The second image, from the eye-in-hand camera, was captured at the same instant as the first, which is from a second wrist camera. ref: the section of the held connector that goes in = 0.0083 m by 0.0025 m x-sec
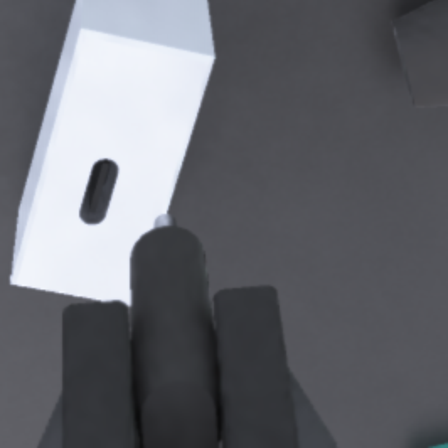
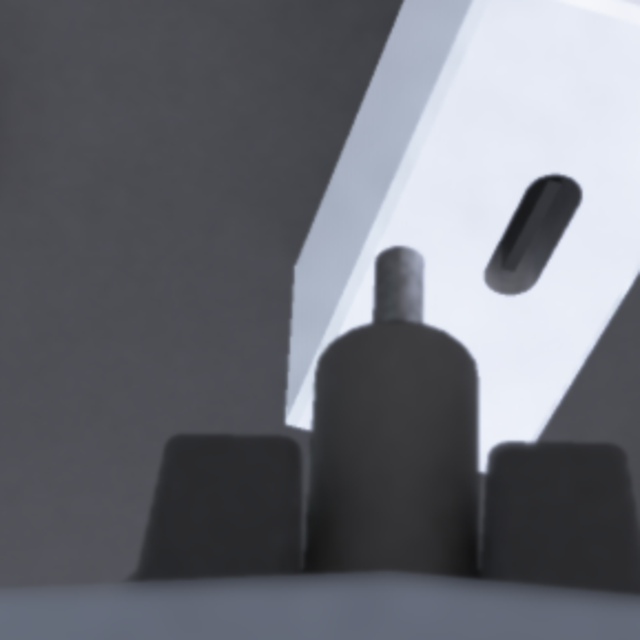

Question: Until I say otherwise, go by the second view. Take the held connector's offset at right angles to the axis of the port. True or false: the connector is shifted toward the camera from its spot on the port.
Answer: True
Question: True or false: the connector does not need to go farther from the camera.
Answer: False
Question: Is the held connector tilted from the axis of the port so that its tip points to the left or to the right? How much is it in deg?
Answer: 1 degree right
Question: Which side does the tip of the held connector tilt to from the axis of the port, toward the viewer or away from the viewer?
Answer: toward
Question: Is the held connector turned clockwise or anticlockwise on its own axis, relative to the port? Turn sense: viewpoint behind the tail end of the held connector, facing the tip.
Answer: anticlockwise
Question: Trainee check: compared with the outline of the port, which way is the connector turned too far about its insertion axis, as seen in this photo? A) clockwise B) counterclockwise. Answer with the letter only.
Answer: B
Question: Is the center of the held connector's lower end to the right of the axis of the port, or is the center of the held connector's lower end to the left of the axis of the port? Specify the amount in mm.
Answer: 7.1 mm left
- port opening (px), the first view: (98,192)
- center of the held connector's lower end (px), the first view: (166,247)
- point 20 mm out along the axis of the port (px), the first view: (96,309)
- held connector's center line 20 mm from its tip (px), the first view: (174,358)
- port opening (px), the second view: (531,236)
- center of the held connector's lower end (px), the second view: (398,298)
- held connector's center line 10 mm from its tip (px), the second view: (394,454)
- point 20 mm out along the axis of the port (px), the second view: (547,512)
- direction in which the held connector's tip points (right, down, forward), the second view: [0.06, -0.84, 0.53]
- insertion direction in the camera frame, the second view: [0.05, -0.78, 0.62]
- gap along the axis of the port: 7.7 mm
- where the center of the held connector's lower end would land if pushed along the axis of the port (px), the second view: (399,200)
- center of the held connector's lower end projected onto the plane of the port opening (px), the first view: (164,205)
